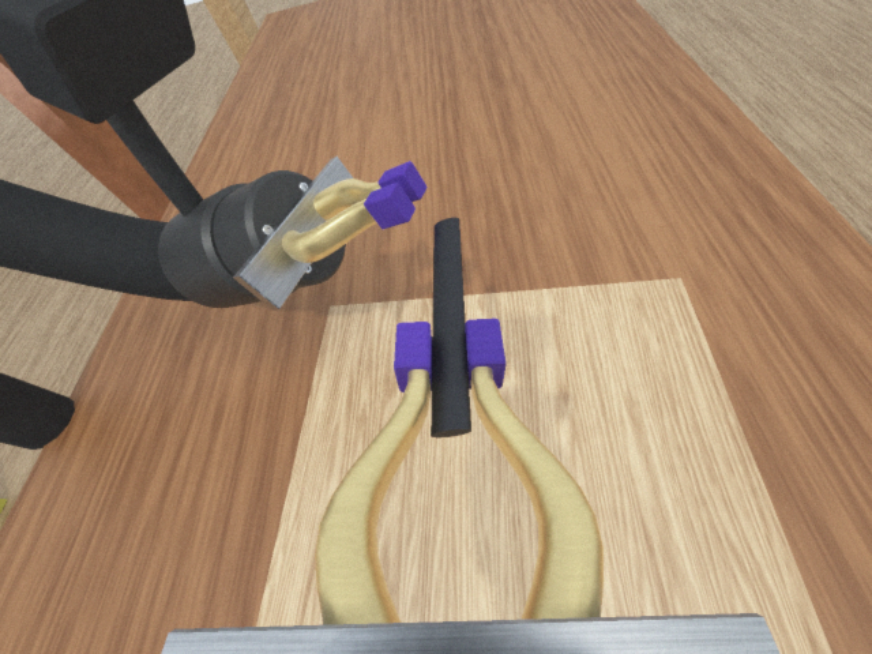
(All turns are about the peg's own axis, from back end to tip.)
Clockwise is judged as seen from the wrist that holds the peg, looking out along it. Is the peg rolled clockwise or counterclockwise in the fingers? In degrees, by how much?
Counterclockwise, 19°
